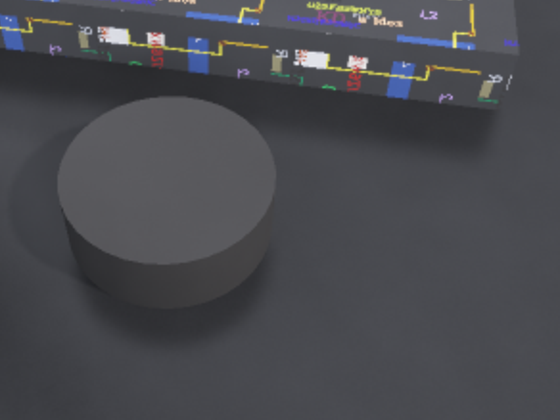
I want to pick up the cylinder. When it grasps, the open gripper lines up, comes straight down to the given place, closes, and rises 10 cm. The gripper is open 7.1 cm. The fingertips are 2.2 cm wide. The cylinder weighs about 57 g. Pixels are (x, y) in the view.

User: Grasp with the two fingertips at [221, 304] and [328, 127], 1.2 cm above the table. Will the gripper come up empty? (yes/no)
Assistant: yes
